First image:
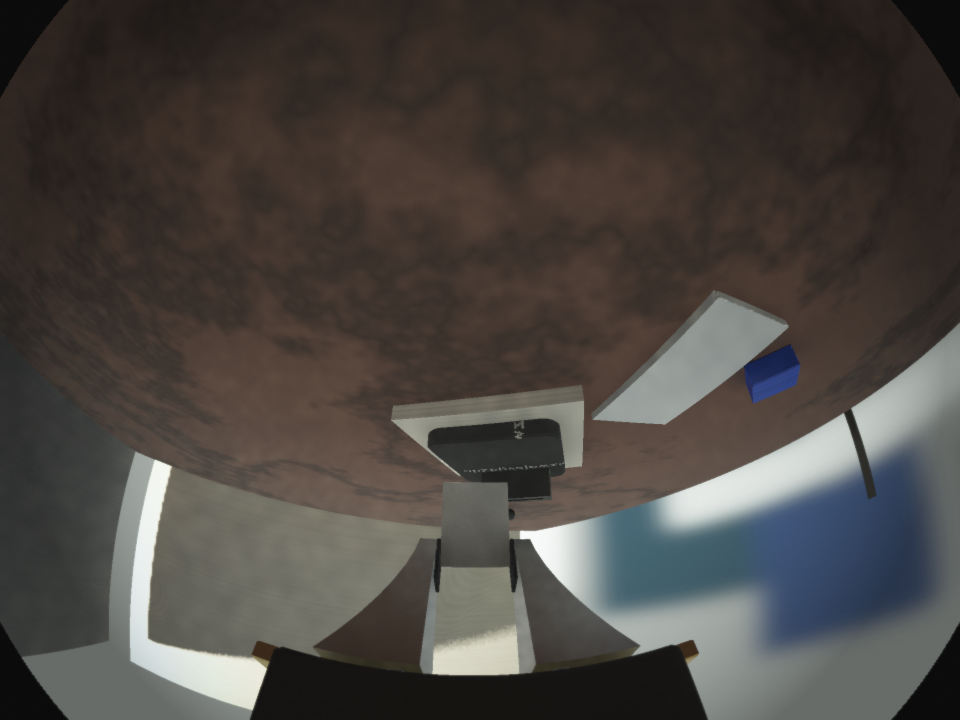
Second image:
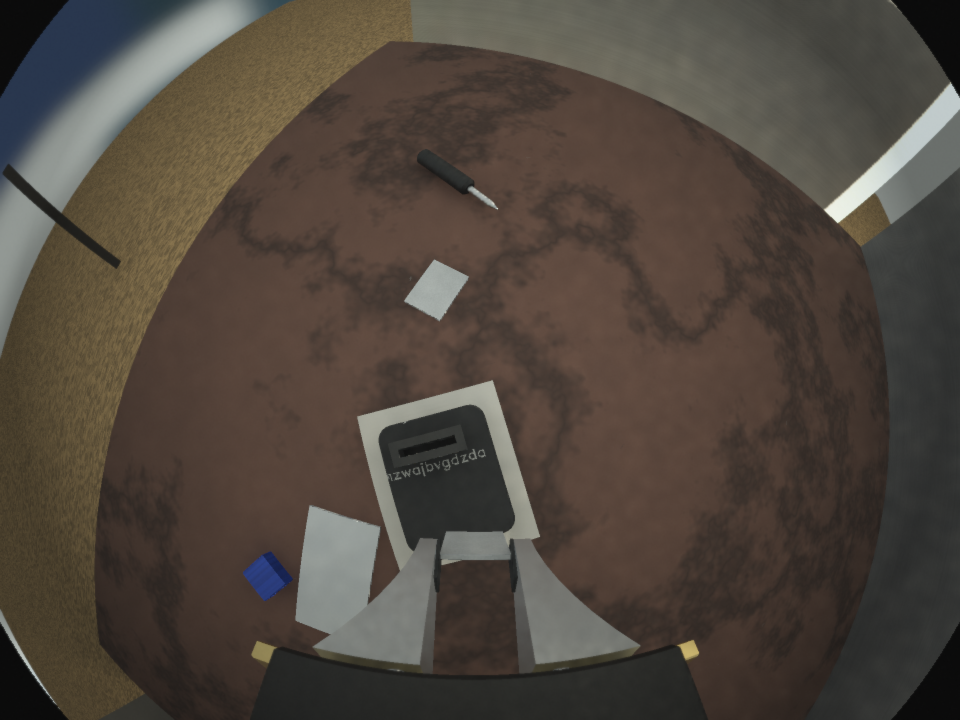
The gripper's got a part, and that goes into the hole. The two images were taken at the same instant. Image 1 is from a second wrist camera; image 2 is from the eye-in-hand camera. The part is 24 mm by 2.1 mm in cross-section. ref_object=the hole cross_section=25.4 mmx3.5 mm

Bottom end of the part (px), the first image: [475, 483]
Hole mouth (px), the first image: [517, 500]
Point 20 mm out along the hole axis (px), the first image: [517, 540]
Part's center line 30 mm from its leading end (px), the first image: [475, 562]
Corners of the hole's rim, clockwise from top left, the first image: [490, 500], [542, 497], [543, 499], [492, 502]
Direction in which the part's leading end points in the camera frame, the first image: [0.00, -0.81, 0.59]
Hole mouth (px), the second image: [427, 446]
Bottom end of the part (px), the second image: [474, 533]
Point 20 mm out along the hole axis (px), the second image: [421, 445]
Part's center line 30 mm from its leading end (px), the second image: [475, 555]
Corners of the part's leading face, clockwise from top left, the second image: [446, 531], [502, 531], [502, 536], [446, 535]
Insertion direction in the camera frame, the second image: [-0.05, 0.28, 0.96]
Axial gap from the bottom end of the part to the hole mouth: 0.4 mm
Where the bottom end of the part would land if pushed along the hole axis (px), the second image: [474, 533]
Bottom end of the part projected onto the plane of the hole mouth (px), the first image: [475, 481]
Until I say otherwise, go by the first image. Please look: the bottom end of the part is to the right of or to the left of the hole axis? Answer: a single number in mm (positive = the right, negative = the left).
-17.5
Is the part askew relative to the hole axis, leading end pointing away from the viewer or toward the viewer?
Away
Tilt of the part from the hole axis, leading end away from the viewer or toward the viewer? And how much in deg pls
Away, 2°
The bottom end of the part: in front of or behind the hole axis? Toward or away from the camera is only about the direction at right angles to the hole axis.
In front
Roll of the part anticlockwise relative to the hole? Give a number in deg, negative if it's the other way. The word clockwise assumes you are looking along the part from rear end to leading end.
-17
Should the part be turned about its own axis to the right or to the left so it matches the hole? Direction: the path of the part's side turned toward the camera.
Left
